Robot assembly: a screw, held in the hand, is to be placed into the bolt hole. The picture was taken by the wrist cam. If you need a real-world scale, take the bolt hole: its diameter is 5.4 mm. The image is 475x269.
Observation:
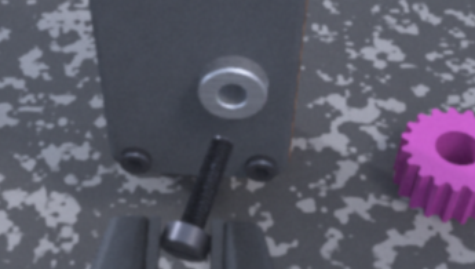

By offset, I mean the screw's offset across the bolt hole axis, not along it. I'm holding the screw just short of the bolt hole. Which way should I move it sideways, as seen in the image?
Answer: Right.
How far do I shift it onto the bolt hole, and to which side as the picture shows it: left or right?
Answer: 0.7 mm to the right
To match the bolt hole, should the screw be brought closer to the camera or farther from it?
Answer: Farther
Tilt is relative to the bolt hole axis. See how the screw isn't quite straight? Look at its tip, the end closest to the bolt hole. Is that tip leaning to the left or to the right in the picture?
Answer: Right
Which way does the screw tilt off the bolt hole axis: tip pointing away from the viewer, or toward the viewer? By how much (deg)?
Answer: Toward, 15.5 degrees
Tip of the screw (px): [223, 142]
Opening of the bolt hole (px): [232, 96]
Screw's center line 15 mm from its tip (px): [191, 226]
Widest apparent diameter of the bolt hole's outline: 30 px
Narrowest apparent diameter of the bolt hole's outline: 22 px
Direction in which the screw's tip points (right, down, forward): [0.32, -0.86, 0.38]
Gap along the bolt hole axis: 17.8 mm
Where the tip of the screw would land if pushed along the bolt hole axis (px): [230, 66]
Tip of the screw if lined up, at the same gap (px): [225, 171]
